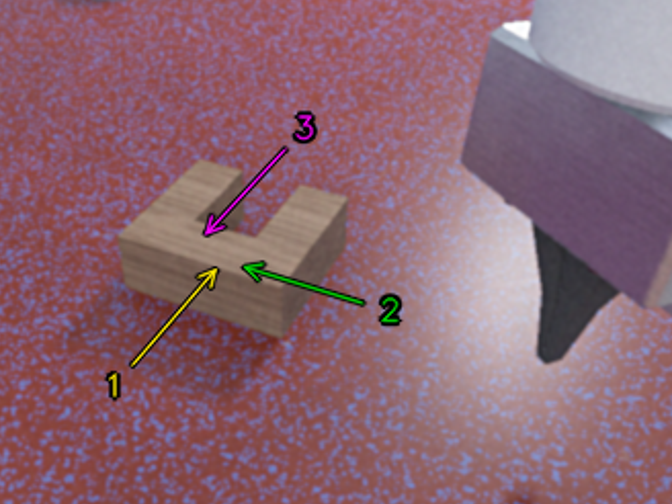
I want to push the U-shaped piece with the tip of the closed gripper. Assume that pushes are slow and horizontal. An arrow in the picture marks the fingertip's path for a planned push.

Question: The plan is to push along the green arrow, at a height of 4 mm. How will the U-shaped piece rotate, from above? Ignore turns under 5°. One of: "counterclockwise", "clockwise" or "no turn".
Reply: no turn
